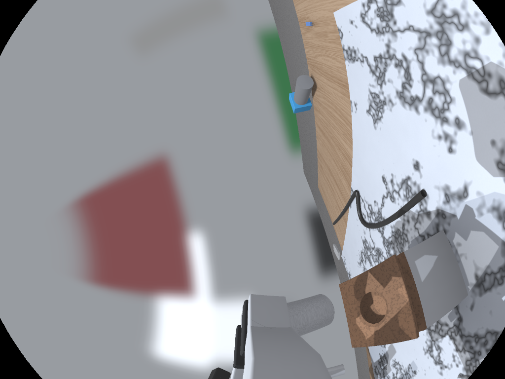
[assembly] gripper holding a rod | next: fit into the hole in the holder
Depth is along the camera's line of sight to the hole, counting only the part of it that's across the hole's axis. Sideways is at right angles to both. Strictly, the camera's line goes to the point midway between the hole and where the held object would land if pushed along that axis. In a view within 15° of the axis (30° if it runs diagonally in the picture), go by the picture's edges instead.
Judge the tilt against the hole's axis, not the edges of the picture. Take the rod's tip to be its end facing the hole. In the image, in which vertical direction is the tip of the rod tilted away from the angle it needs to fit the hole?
Up
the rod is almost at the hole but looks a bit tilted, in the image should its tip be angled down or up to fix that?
its tip should be angled down.
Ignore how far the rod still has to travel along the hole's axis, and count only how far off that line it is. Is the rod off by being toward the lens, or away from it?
Away from the lens, 13 mm.
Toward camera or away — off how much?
13 mm away from the camera.
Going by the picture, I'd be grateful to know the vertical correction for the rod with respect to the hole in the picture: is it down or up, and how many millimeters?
Down, 10 mm
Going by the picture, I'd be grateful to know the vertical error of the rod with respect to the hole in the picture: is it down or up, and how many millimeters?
Up, 10 mm
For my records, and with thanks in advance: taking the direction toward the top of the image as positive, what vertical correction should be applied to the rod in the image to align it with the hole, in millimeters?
-10 mm
